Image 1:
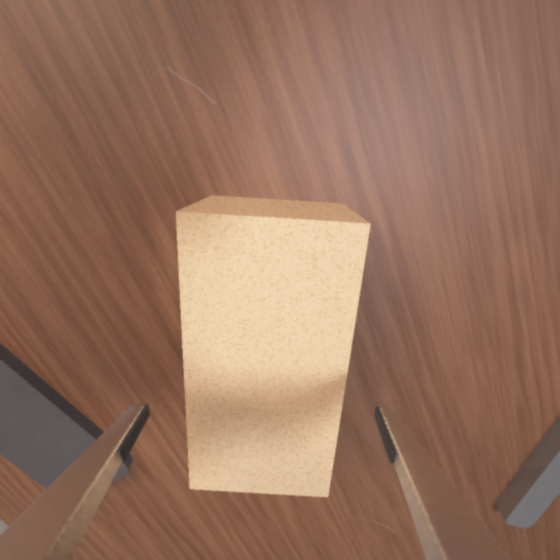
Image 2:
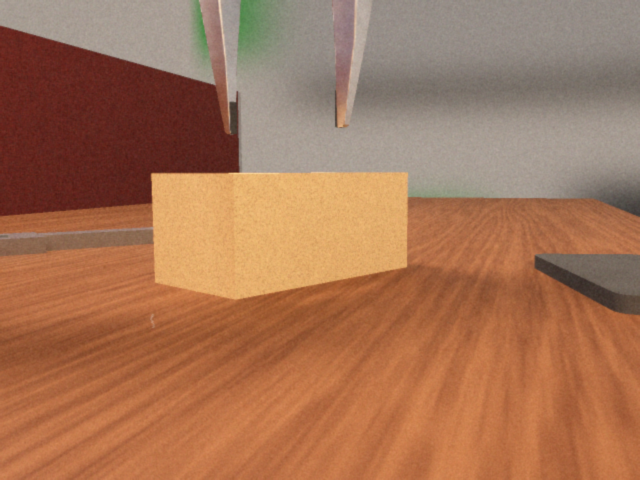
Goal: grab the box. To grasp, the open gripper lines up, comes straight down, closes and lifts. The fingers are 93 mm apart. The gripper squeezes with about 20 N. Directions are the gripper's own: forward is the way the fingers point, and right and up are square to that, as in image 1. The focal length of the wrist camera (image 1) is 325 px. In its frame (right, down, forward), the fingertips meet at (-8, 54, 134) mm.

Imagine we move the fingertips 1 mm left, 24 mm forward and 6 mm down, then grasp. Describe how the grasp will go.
The fingers miss it, and close on air.

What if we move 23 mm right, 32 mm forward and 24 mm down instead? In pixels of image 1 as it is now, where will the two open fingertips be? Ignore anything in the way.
(222, 402) and (398, 404)

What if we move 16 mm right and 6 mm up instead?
(187, 398) and (416, 400)

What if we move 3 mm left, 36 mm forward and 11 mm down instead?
(173, 376) and (348, 377)

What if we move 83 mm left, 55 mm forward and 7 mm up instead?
(41, 330) and (203, 330)

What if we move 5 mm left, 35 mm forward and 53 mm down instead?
(178, 440) and (341, 442)

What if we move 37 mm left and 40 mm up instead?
(38, 323) and (285, 324)

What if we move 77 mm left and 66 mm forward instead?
(67, 330) and (219, 330)
